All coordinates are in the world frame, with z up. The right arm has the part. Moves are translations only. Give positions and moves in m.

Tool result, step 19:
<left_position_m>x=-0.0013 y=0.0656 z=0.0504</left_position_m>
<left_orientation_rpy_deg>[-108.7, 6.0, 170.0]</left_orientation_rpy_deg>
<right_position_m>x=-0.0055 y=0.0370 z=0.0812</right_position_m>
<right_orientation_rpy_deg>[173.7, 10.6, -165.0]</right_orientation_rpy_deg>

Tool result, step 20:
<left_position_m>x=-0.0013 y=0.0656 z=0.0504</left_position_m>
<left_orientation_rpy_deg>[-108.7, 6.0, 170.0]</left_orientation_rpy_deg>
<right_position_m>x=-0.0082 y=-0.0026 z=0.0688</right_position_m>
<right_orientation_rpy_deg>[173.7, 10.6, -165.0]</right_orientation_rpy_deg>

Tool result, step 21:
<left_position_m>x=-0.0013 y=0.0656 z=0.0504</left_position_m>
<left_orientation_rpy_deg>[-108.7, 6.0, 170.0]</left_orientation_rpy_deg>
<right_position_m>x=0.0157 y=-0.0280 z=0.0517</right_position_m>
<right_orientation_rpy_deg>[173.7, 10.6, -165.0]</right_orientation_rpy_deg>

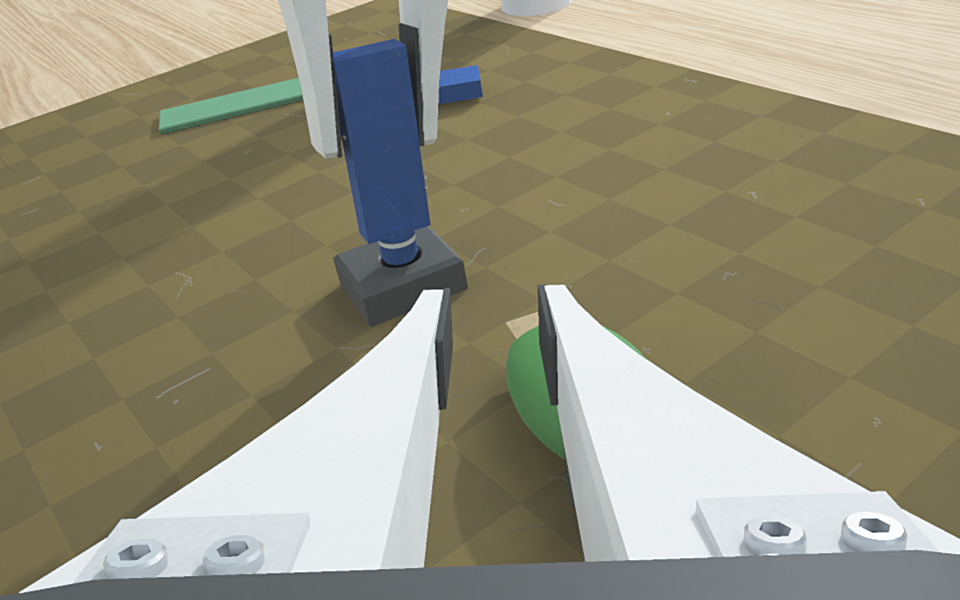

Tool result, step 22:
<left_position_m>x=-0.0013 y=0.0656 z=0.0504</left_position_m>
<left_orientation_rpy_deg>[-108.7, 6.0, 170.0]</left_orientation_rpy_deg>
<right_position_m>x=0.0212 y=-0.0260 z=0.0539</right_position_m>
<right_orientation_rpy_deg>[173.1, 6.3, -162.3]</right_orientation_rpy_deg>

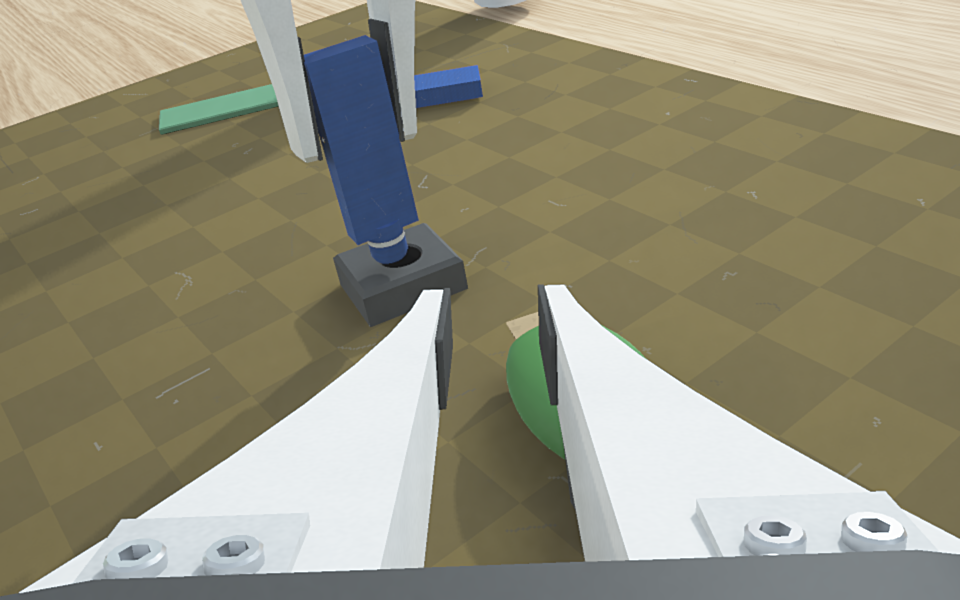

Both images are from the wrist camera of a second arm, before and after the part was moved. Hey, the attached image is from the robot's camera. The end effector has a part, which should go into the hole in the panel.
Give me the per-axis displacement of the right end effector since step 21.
x=0.0055 y=0.0020 z=0.0022

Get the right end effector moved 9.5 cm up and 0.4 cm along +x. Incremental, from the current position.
x=0.0040 y=0.0000 z=0.0950
